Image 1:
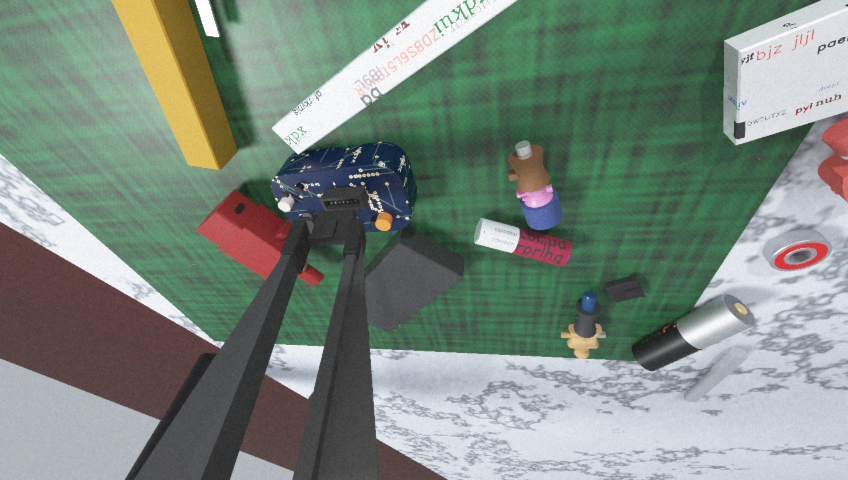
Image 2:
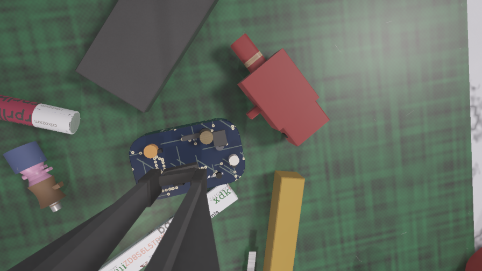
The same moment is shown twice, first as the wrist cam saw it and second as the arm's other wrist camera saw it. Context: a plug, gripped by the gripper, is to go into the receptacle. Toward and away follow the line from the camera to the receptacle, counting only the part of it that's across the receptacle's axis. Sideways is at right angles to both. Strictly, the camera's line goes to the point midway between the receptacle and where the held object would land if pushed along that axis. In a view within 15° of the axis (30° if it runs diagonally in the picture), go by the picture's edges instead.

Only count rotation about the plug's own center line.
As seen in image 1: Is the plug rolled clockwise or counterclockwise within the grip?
Counterclockwise
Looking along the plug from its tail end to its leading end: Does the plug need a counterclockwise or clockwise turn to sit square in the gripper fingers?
Clockwise
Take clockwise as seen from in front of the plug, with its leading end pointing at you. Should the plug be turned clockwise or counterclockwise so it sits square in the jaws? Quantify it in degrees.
Counterclockwise, 8 deg
